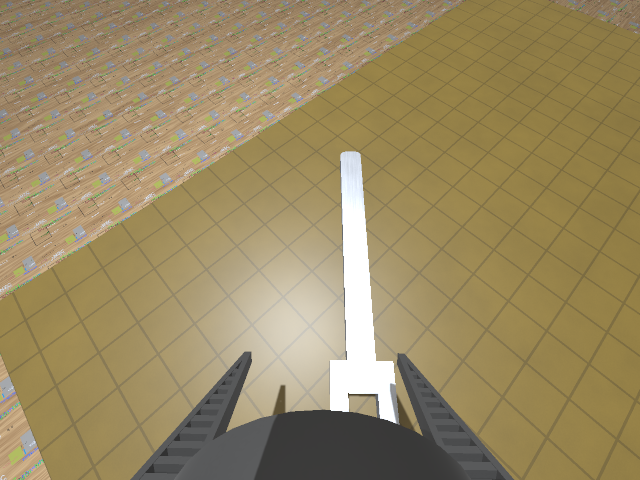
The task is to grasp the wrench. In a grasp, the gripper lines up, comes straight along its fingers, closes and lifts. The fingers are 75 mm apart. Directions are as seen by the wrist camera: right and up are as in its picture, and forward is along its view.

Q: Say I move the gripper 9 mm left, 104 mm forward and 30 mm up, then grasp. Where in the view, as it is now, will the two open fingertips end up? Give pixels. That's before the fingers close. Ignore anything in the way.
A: (269, 274) and (354, 274)

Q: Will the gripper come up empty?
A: Yes.

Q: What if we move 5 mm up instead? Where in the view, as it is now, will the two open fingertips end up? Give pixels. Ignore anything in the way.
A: (251, 347) and (397, 349)

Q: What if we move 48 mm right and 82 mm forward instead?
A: (335, 314) and (429, 315)

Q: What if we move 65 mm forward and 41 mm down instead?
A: (272, 375) and (373, 377)

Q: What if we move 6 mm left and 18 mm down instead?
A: (239, 391) and (384, 393)

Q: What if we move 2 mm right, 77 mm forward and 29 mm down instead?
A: (278, 352) and (373, 354)

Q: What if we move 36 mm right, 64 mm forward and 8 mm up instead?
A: (320, 309) and (421, 310)

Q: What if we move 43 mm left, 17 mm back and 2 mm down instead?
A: (148, 377) and (312, 379)

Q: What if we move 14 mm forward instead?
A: (257, 346) and (390, 348)
